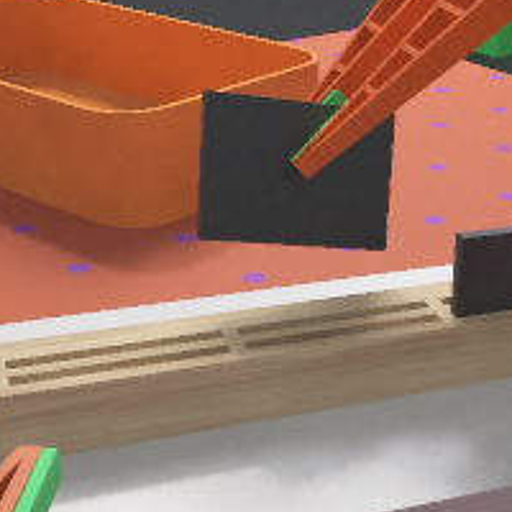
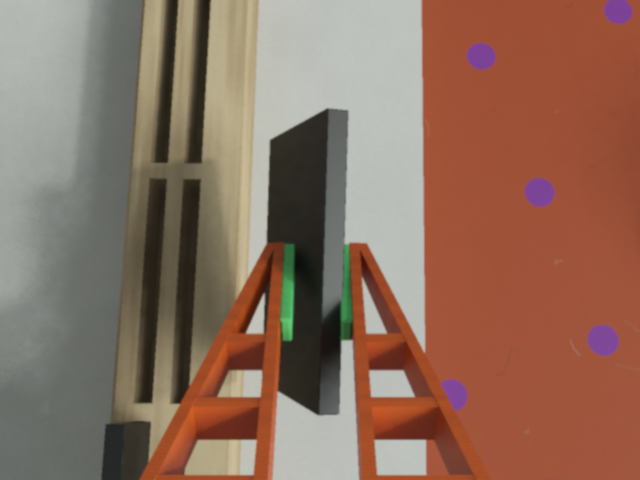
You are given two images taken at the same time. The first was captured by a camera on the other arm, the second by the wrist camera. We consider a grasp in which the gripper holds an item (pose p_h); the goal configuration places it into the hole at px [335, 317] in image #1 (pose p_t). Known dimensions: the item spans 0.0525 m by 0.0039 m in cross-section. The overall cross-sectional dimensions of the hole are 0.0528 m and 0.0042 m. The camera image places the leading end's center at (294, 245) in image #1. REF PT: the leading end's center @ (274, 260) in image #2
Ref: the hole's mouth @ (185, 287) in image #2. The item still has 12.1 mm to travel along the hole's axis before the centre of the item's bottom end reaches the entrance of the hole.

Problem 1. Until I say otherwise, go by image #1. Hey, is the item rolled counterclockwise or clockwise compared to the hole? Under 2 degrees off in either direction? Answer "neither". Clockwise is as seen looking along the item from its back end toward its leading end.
neither
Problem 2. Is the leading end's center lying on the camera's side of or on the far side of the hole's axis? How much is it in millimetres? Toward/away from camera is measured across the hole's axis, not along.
Far side, 18.7 mm
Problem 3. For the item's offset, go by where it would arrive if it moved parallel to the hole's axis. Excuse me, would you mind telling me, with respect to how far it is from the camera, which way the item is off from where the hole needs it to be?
Too far from the camera
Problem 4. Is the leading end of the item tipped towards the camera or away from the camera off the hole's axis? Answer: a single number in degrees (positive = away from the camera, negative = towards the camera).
-21.7
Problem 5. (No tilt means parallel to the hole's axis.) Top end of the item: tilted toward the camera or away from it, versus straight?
Away
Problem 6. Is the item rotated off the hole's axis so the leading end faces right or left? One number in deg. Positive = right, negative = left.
-3.8
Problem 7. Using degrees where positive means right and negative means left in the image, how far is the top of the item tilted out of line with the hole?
3.8°
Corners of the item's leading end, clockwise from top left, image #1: (196, 239), (380, 250), (385, 251), (200, 239)
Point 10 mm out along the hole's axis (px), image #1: (335, 282)
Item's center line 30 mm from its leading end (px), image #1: (300, 130)
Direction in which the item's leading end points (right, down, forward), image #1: [-0.08, 0.98, 0.21]
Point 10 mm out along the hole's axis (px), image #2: (178, 281)
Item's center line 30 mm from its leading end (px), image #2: (319, 260)
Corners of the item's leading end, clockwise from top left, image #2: (269, 139), (286, 141), (278, 381), (261, 381)
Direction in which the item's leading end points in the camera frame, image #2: [-0.33, 0.02, 0.94]
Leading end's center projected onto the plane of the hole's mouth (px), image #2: (277, 269)
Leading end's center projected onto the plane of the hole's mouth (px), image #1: (294, 286)
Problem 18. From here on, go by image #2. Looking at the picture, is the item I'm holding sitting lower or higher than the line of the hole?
higher
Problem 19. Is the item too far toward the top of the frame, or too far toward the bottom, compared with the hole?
Too far toward the top
